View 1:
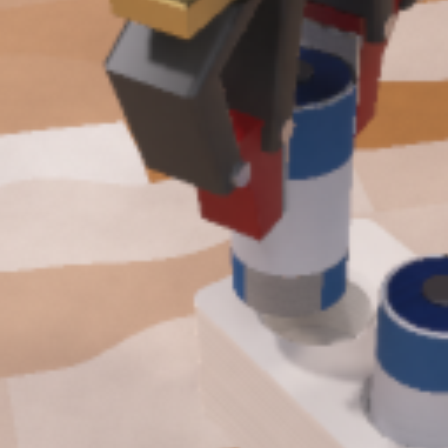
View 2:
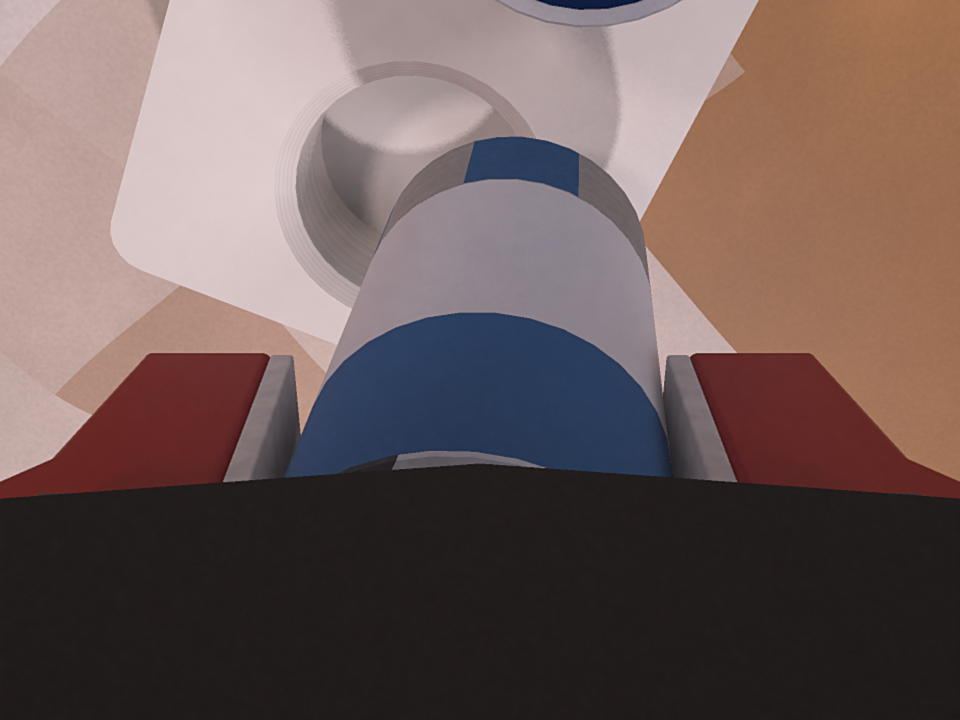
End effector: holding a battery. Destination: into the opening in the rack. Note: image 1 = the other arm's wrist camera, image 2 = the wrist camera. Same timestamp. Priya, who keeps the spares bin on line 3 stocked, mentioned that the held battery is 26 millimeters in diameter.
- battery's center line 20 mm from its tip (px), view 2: (499, 366)
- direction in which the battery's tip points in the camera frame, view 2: [0.09, -0.52, 0.85]
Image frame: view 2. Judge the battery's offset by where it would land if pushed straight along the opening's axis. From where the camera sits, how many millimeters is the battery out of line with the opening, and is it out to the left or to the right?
11.2 mm, to the right
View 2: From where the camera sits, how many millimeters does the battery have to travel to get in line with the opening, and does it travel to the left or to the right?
11.2 mm, to the left
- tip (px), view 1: (289, 283)
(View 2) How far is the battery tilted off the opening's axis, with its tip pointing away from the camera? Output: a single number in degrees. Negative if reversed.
-2
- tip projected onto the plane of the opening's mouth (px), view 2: (514, 212)
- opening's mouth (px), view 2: (412, 201)
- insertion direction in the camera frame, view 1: [0.02, 0.64, 0.77]
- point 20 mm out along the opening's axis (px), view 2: (393, 277)
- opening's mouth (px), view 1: (317, 302)
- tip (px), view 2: (513, 261)
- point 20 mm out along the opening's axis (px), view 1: (319, 234)
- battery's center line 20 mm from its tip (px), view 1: (290, 206)
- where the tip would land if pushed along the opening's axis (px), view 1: (289, 327)
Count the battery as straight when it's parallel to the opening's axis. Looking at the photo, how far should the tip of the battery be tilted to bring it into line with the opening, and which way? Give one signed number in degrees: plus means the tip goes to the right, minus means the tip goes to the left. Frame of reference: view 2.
-3°
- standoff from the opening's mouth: 13.4 mm
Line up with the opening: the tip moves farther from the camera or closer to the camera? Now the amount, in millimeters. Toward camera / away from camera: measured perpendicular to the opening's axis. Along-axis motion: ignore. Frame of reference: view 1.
9.2 mm farther
